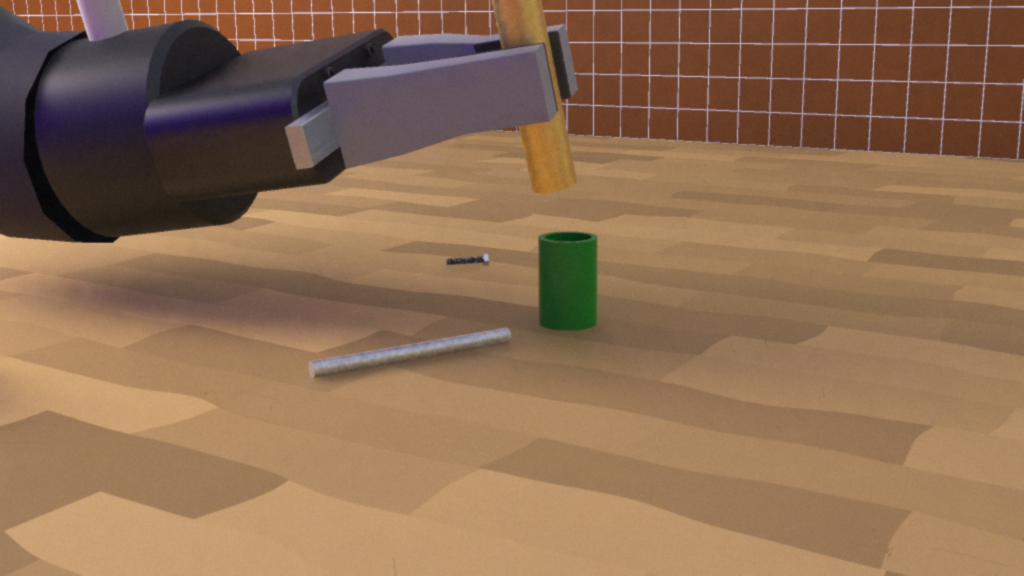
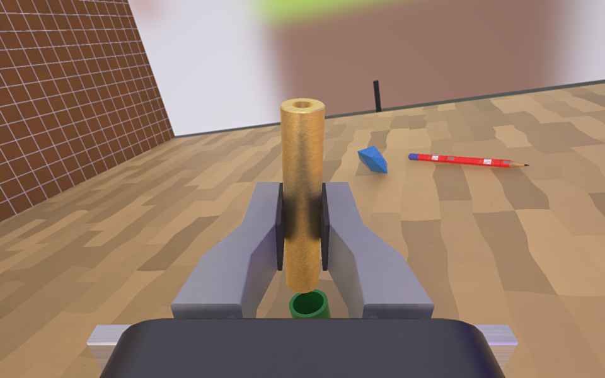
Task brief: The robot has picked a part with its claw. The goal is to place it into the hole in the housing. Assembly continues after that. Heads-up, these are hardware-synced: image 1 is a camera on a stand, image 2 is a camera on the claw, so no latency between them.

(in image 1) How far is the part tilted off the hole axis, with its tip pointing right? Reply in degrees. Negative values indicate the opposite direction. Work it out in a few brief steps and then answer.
Tip at [554, 185]
50 mm back along its center line: [524, 38]
If it were straight, that would be at [553, 32]
The difference has a component of 29.3 px left
At about 3.1 px/mm, that's 29.3 / 3.1 = 9.5 mm
Its tail end leans asin(9.5 / 50) = 11° that way, so its tip points right
Answer: 11
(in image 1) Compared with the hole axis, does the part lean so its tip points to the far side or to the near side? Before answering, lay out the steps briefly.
If it were straight, the part would be seen about 81° from end-on
It's seen about 73° from end-on
Its tail end leans 81 - 73 = 8° to the near side, so its tip points to the far side
Answer: far side
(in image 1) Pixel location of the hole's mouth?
[567, 236]
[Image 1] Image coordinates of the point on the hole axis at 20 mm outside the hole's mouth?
[567, 178]
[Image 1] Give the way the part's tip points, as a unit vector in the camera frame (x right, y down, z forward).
[0.21, 0.91, 0.36]
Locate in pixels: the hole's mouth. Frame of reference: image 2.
[308, 302]
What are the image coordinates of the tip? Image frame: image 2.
[302, 280]
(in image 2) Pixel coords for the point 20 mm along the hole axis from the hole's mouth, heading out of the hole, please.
[300, 270]
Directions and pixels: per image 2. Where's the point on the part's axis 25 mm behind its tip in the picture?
[302, 239]
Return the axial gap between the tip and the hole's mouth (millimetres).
17.5 mm
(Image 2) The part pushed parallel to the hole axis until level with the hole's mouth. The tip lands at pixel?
[309, 308]
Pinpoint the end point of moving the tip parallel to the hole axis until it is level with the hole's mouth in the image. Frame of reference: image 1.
[554, 236]
